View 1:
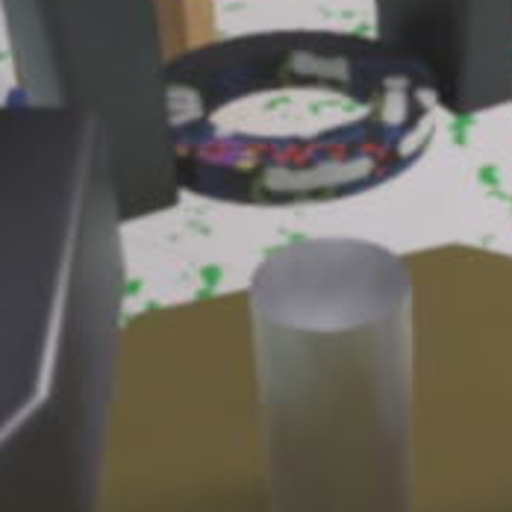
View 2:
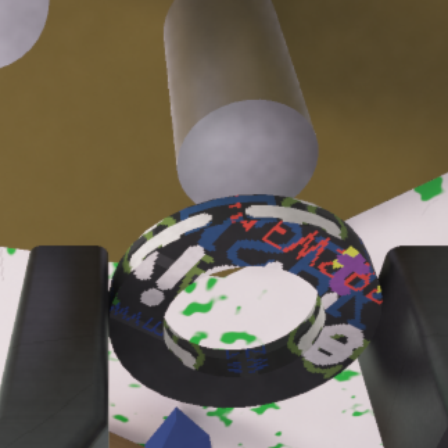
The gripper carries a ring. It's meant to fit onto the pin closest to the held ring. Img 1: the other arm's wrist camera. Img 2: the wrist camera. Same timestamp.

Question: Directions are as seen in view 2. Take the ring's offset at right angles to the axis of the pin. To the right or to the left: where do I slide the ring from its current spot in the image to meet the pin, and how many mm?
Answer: To the right, 4 mm

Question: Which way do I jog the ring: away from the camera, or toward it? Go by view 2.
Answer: toward

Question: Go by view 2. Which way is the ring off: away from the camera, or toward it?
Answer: away
